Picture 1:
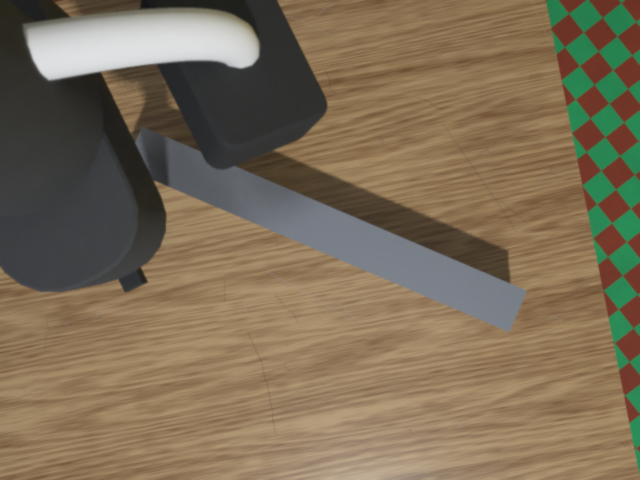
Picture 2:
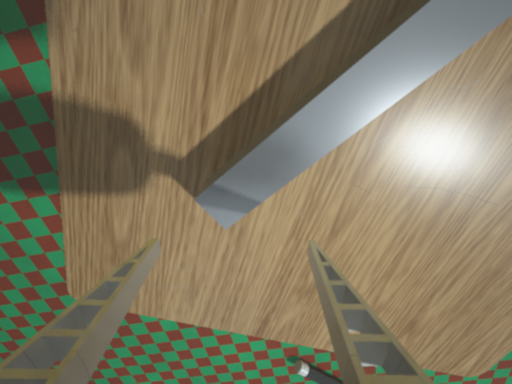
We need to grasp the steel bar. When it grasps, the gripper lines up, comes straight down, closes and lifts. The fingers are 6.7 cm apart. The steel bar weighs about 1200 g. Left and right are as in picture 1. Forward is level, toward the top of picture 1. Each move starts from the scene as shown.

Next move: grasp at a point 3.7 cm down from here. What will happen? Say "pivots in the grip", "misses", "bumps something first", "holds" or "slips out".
slips out

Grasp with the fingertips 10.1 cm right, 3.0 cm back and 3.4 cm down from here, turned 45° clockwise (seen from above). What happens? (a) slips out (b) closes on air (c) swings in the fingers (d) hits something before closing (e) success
e

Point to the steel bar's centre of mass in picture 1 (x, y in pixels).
[325, 229]

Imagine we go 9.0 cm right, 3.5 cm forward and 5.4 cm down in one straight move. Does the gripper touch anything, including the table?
Yes

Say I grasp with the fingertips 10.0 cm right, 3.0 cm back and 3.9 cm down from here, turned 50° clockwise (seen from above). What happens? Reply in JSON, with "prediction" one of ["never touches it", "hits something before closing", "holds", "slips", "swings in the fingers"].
{"prediction": "holds"}

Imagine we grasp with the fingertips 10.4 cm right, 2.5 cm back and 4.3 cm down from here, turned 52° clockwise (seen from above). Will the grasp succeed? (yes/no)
yes
